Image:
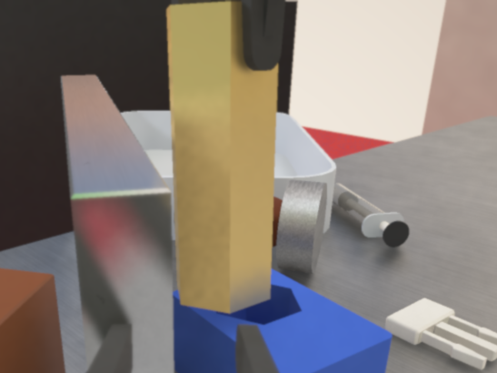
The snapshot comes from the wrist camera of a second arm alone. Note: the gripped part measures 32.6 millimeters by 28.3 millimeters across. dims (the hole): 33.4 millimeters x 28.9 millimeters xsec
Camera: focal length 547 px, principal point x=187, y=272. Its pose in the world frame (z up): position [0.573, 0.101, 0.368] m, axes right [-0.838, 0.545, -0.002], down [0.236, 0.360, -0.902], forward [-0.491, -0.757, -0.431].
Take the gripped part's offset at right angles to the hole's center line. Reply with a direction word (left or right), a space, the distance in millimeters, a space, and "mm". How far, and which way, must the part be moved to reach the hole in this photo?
right 11.3 mm
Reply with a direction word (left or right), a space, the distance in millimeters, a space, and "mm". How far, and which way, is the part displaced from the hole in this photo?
left 11.3 mm
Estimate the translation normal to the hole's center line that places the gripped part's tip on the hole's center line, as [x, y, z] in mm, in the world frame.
[-15.3, -0.9, 0.0]
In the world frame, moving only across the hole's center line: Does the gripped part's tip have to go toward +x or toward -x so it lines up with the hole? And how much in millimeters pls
-x, 15.3 mm
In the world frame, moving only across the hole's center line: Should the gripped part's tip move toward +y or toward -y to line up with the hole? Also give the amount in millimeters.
-y, 0.9 mm
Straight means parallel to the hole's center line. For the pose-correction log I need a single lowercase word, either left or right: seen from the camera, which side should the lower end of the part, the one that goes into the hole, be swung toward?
left
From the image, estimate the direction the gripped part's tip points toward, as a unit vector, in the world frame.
[0.01, 0.06, -1.00]
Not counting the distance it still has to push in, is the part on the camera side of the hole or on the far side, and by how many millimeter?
On the camera side, 10.3 mm.
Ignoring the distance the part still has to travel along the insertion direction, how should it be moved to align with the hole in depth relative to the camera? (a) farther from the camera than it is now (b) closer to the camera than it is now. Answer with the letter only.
a
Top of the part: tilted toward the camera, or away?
Away
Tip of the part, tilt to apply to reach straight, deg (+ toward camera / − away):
-3°
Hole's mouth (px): x=255, y=300
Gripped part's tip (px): x=221, y=291
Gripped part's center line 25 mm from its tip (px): x=221, y=217
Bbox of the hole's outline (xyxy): [212, 280, 300, 323]
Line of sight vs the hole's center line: 62°
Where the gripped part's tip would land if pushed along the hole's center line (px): x=221, y=313
